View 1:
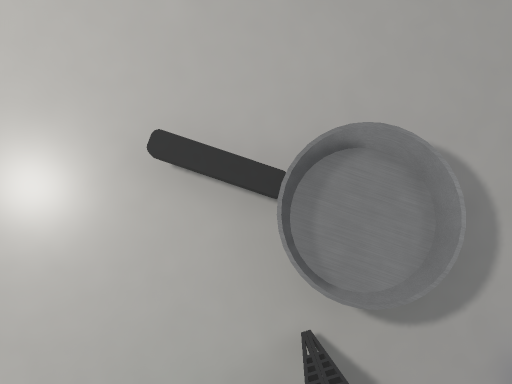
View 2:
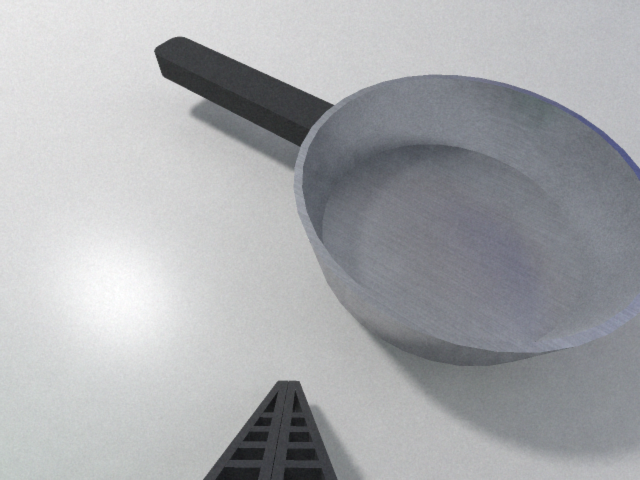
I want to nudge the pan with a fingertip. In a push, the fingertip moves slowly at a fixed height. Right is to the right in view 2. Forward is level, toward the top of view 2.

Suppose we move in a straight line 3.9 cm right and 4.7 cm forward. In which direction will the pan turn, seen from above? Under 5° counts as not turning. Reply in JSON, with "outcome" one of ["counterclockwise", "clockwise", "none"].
{"outcome": "none"}
